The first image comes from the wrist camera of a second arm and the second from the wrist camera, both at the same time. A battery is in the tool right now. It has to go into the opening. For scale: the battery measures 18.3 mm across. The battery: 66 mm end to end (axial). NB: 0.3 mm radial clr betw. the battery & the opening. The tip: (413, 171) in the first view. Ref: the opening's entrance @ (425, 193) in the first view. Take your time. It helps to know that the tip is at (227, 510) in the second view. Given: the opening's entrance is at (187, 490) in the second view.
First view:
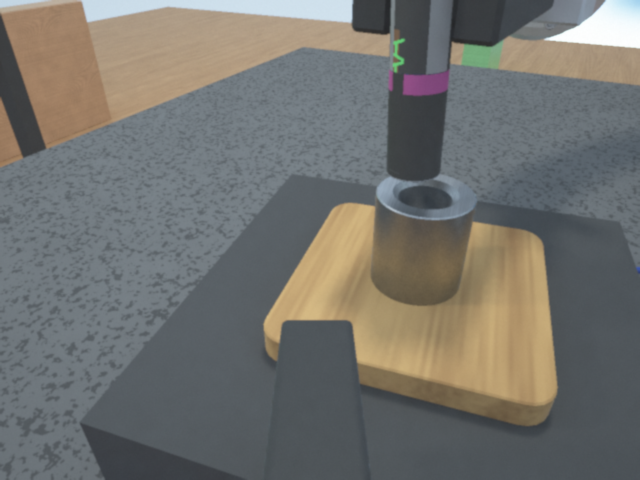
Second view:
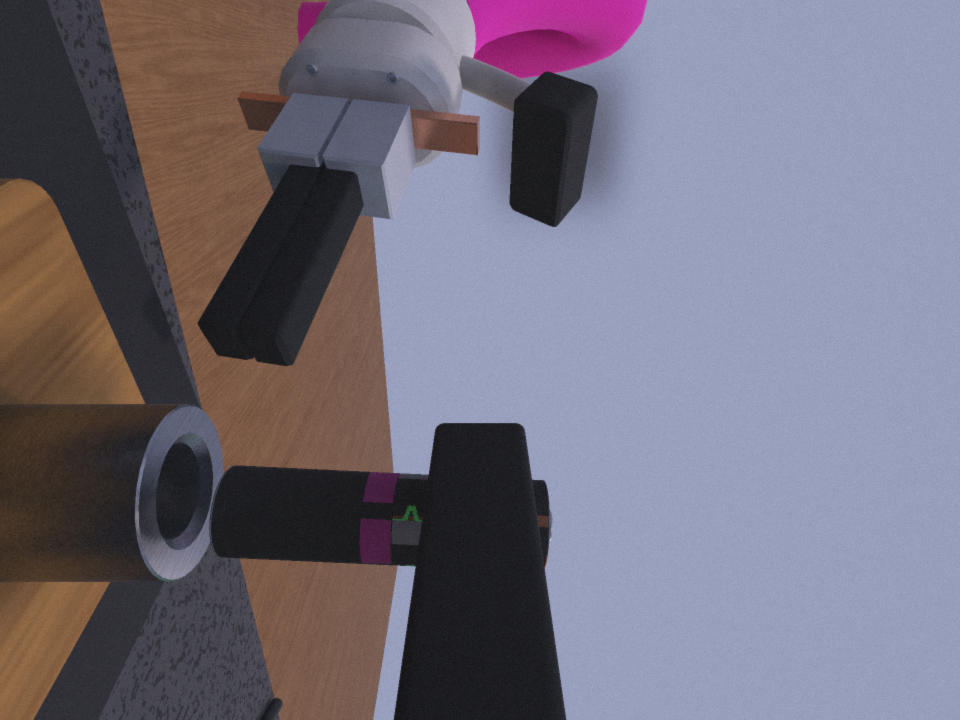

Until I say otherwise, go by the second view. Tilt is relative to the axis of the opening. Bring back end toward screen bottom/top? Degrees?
Toward screen top, 3°
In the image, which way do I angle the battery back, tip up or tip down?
Tip down
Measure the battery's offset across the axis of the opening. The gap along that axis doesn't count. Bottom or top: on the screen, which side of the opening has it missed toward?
bottom
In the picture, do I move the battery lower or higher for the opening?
Move it higher in the picture.
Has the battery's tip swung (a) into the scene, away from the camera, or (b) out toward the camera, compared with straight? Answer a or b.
b
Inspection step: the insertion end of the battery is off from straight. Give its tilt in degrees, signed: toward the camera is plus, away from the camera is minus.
2°
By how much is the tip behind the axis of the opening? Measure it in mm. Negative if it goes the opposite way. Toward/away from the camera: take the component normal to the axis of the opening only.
3.6
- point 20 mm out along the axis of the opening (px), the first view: (433, 138)
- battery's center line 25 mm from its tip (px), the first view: (417, 99)
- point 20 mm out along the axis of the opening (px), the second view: (287, 490)
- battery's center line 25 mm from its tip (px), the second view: (350, 516)
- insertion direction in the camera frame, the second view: [-1.00, 0.00, 0.00]
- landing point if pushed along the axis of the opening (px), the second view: (193, 510)
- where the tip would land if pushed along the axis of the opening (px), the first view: (410, 189)
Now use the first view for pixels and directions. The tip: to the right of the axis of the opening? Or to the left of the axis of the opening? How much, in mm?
5.2 mm left
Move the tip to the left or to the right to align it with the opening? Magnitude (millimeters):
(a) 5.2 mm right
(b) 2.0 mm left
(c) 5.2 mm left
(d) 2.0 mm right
a
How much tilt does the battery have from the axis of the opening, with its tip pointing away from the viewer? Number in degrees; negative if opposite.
-1
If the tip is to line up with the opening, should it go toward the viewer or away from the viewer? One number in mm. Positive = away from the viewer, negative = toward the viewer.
-1.3
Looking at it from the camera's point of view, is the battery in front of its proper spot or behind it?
behind
